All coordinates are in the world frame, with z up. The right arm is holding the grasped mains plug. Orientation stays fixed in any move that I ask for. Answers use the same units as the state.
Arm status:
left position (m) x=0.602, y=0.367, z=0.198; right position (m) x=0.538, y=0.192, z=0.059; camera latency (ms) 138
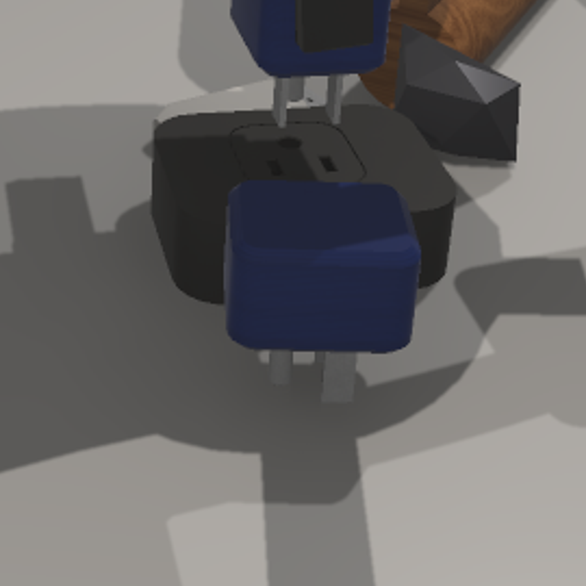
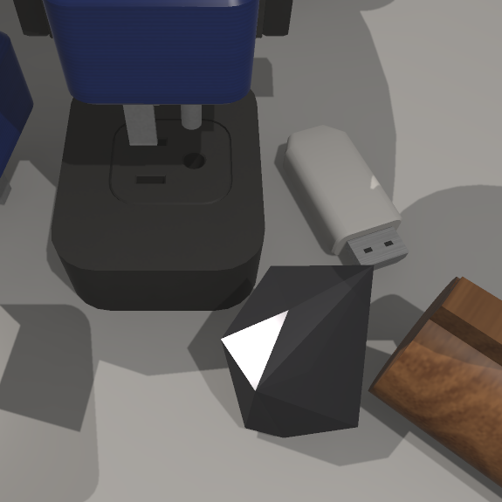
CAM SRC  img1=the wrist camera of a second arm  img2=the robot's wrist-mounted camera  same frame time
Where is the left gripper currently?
x=0.602, y=0.367, z=0.198
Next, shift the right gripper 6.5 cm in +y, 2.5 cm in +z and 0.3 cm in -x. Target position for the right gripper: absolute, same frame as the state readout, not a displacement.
x=0.535, y=0.257, z=0.084
